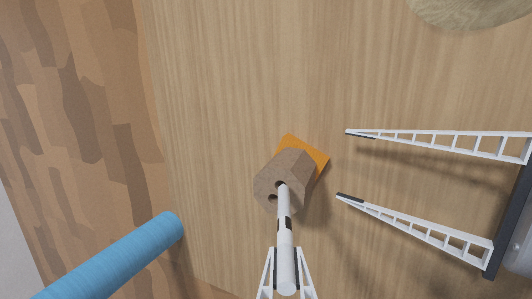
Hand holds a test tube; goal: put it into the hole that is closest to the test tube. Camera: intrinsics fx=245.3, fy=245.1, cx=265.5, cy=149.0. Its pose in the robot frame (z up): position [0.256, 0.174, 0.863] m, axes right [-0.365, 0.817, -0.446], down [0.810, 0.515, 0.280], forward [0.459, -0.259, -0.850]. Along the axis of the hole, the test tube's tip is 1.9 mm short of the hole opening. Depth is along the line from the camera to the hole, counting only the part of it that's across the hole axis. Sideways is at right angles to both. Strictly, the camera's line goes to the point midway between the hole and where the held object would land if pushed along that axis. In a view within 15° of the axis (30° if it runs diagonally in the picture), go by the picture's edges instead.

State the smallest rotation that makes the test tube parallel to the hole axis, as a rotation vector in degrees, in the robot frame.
[17, 7, -1]
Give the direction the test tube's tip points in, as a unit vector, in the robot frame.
[0.12, -0.38, -0.92]
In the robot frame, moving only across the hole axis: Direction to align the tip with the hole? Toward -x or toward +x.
+x
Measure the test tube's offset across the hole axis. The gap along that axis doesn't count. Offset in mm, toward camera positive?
4.5 mm
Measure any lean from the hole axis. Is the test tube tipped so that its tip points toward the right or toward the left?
Its tip points toward the left.
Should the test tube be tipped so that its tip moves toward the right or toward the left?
Its tip should move toward the right.
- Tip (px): (283, 184)
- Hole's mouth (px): (280, 186)
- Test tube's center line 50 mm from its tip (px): (284, 222)
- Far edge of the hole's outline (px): (277, 190)
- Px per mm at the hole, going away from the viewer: 1.0
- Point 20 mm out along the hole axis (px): (272, 198)
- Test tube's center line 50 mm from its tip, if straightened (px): (260, 218)
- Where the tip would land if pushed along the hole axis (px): (284, 183)
